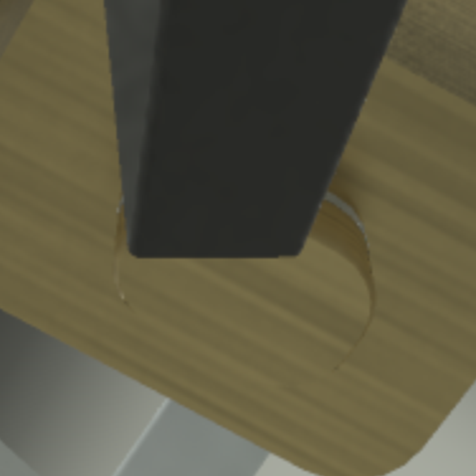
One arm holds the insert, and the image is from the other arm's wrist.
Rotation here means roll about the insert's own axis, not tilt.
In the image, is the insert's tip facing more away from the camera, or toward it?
toward
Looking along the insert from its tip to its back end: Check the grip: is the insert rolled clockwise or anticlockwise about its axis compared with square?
anticlockwise
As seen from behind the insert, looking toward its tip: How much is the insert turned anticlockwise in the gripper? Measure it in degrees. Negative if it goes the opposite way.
-7
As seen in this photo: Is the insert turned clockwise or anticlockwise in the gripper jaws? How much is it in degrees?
anticlockwise, 7°
